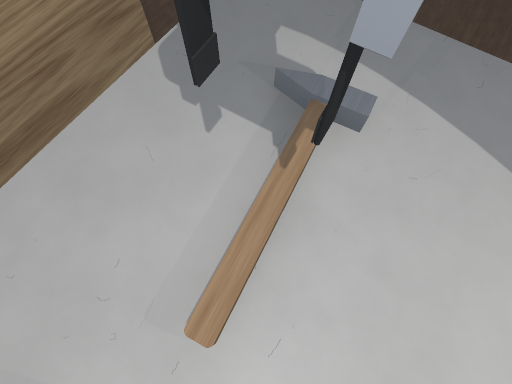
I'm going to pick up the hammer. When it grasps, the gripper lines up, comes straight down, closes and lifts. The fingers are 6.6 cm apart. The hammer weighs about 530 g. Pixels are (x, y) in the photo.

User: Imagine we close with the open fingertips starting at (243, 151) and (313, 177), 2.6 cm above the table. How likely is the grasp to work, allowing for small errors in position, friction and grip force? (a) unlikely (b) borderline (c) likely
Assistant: a
